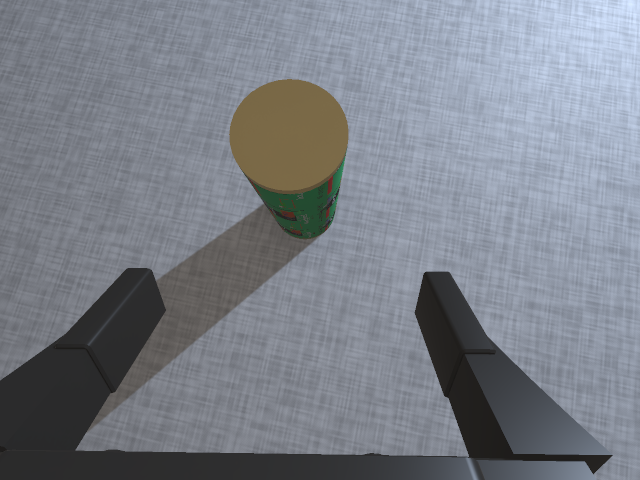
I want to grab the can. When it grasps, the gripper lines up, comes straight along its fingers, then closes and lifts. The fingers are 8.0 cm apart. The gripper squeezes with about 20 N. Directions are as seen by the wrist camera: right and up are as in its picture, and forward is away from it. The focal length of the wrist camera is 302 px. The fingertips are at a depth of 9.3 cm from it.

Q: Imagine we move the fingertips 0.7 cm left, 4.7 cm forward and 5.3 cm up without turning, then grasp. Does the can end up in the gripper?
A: Yes.
